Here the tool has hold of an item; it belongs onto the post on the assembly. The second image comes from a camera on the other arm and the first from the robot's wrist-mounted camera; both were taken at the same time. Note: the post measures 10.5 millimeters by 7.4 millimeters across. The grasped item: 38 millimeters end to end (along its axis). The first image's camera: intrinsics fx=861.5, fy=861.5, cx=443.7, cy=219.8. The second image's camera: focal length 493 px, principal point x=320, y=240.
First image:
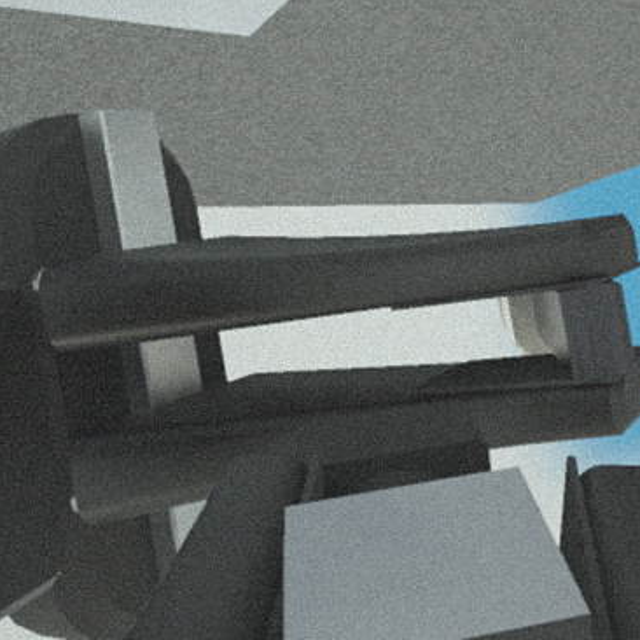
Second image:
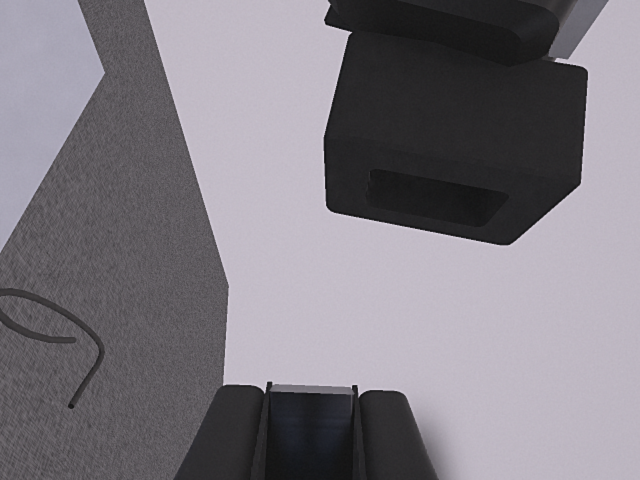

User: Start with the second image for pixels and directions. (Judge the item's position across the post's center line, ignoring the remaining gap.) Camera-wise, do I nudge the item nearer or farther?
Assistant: farther

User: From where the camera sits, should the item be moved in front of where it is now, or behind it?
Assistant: behind

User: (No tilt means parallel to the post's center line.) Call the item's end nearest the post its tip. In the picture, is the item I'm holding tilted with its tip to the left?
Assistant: Yes

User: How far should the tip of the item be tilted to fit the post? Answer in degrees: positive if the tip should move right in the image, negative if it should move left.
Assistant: +10°

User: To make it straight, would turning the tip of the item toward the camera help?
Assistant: No

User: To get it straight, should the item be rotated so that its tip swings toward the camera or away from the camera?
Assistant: Away from the camera

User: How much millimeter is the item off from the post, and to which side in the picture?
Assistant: 11.8 mm to the right

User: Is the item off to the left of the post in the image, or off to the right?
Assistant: It's off to the right.
